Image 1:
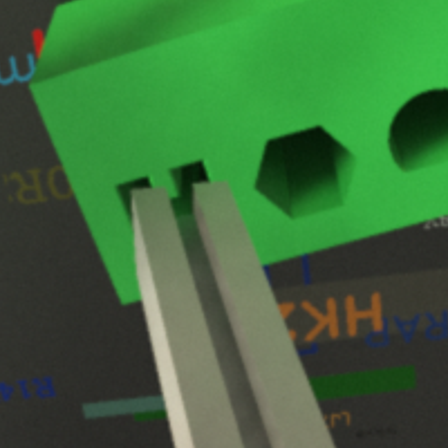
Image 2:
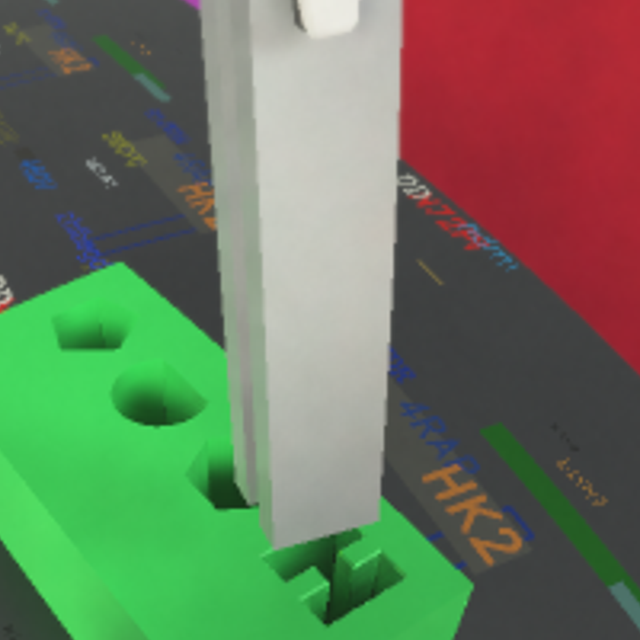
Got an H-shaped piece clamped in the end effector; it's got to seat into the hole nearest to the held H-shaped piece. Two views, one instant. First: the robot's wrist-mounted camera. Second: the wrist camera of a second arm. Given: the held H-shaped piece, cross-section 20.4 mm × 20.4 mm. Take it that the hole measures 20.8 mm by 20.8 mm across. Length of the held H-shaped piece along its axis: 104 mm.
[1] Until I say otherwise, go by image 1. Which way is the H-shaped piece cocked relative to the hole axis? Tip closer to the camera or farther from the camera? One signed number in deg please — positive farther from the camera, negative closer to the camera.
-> 1.7
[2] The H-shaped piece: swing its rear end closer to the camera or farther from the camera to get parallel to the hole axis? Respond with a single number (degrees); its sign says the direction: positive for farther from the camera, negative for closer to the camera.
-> 1.7
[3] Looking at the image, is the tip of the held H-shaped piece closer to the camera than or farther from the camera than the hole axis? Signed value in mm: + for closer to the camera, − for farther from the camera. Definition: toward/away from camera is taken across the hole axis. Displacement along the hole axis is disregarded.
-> 7.1
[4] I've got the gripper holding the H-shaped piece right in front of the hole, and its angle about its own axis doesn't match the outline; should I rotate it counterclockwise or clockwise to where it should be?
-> Rotate it 16.5° counterclockwise.
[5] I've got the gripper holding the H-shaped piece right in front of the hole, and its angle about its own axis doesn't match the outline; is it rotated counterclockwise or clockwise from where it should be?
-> It's rotated 16.5° clockwise from where it should be.
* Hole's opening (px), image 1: (173, 211)
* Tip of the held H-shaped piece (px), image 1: (180, 225)
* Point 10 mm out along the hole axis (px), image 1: (173, 232)
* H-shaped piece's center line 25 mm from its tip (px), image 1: (198, 283)
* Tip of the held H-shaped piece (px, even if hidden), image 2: (305, 505)
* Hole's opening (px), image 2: (333, 565)
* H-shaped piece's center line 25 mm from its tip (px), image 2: (304, 396)
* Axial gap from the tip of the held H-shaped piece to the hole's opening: 19.3 mm
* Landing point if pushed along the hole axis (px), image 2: (298, 567)
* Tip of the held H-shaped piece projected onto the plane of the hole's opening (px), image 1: (181, 184)
